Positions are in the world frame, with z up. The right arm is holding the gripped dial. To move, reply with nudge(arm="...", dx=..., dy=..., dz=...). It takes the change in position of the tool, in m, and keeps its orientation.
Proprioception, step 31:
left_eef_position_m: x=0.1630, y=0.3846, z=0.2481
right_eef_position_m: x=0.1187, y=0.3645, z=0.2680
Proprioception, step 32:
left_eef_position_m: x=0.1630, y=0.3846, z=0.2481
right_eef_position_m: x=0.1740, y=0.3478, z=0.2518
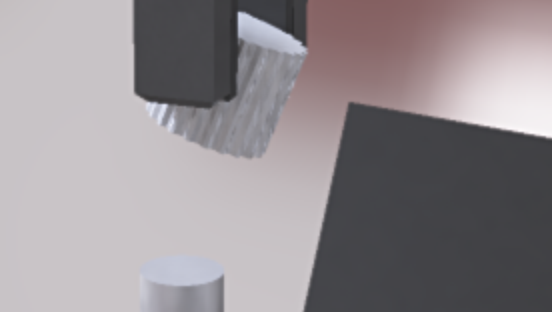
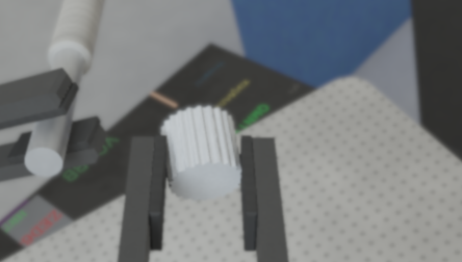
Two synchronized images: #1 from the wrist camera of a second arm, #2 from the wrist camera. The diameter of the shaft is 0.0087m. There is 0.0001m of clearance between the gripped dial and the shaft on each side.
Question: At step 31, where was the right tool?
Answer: x=0.1187, y=0.3645, z=0.2680
